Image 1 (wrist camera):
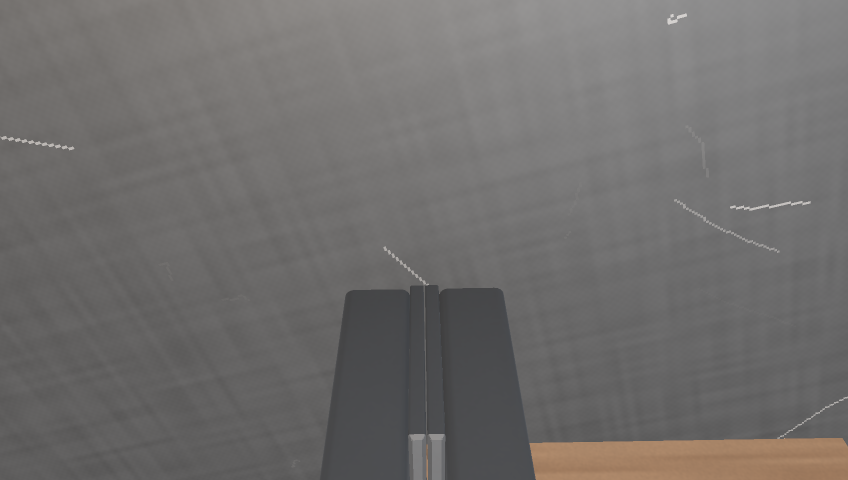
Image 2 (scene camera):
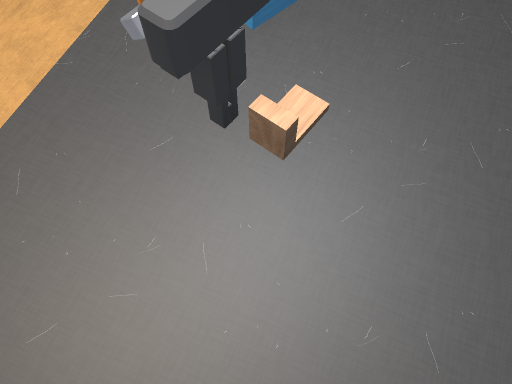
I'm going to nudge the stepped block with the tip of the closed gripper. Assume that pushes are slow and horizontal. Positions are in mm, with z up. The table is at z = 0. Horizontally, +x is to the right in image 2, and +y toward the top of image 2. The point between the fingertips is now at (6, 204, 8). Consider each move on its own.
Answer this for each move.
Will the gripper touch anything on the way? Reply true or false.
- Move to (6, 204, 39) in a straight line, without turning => false
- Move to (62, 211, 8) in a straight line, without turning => true
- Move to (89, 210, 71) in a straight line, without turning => true
